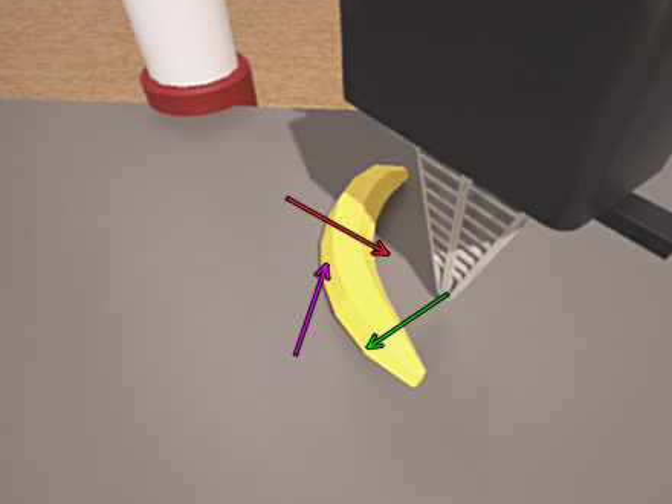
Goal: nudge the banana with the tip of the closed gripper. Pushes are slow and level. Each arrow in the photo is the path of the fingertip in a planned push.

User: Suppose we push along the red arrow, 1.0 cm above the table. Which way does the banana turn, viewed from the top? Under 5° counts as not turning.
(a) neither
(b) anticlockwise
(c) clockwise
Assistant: c
